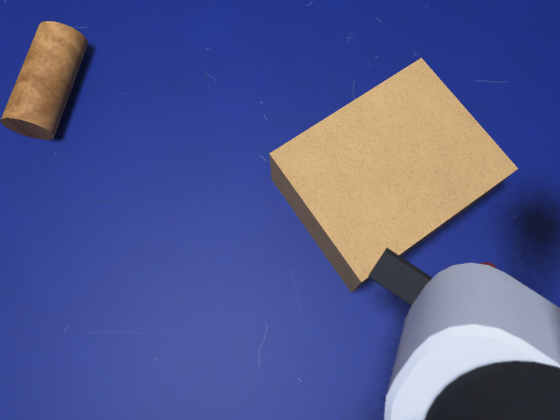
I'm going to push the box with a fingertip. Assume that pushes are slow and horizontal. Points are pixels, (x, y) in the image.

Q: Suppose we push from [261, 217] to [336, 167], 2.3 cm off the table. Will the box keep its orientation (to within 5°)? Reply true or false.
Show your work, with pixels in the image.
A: In the image, it goes mostly right.
The center of mass is at [386, 174].
The push's line passes above the center of mass.
Pushing right, above the center of mass, turns it clockwise.
Answer: false
